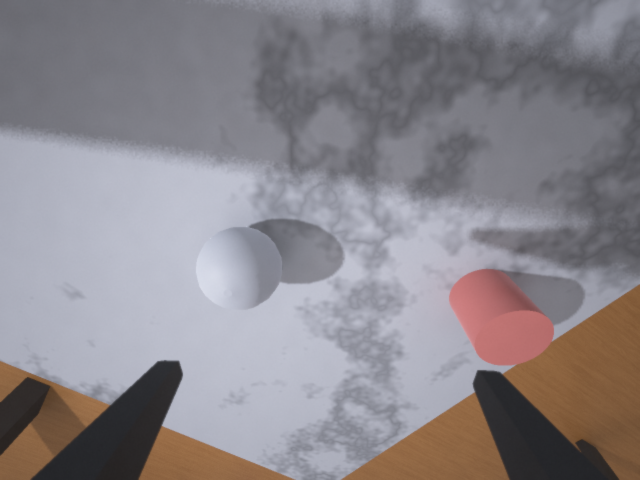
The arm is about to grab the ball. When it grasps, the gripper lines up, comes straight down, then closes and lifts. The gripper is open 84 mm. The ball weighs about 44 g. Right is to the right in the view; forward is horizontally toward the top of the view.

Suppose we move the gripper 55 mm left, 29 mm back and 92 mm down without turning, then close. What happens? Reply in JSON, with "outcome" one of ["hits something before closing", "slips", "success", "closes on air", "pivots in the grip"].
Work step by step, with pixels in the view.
Open fingertips: [171, 272] and [307, 275]
Their height above the table: 32 mm
Way in: clear.
The fingers overlap it by 20 mm from their tips.
Width at the pads: 49 mm
Once gripped, the pads press on it about 10° from head-on.
Weight: about 44 g
Center of mass: [240, 267], 1 mm horizontally from the middle of where it's gripped
The pads can hold that.
Answer: {"outcome": "success"}
